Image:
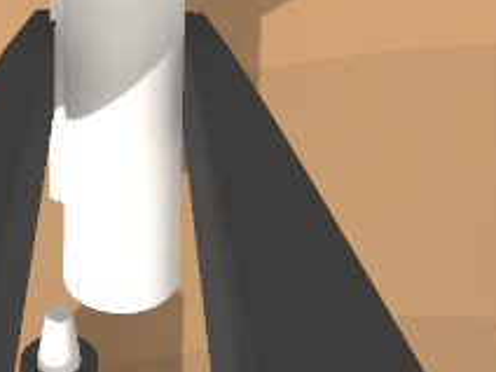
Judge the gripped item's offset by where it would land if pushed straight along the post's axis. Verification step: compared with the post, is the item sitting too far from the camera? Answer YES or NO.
NO
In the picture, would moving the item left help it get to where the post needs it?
Yes
